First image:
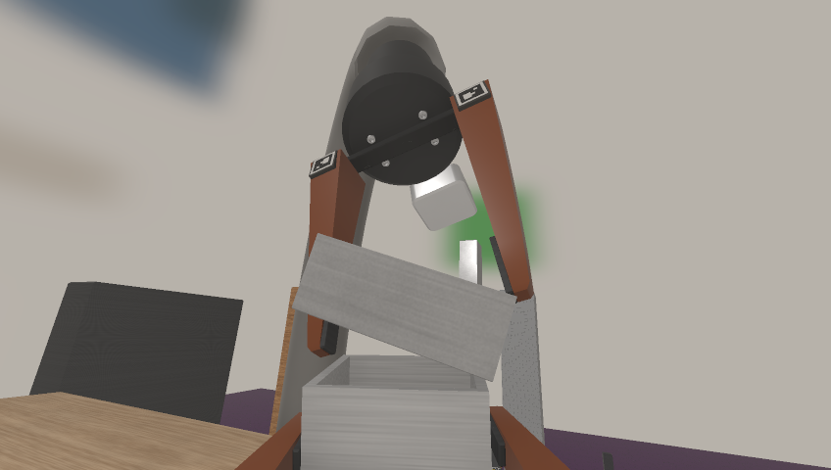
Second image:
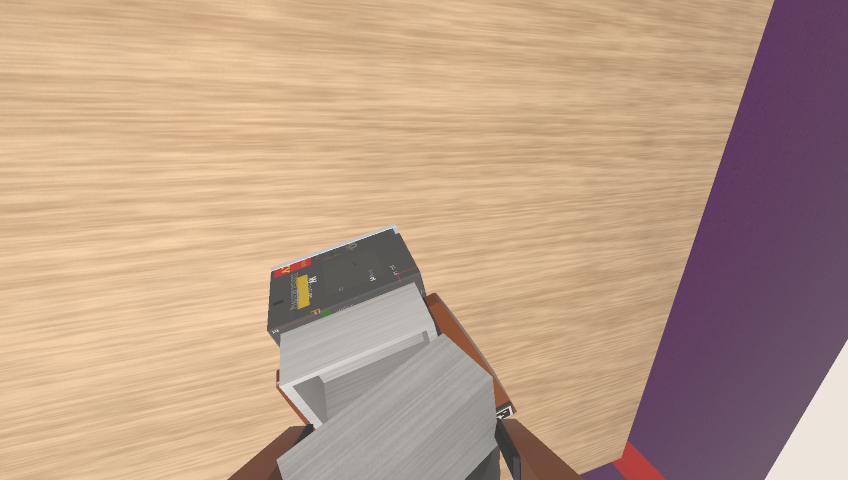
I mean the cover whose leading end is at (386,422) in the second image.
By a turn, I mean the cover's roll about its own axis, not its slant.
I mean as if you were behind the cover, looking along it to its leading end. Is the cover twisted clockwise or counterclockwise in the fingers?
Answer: counterclockwise
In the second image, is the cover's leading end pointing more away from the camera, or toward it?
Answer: away
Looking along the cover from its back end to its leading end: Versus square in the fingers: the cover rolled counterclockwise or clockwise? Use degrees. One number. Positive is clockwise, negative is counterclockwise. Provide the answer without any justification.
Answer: -13
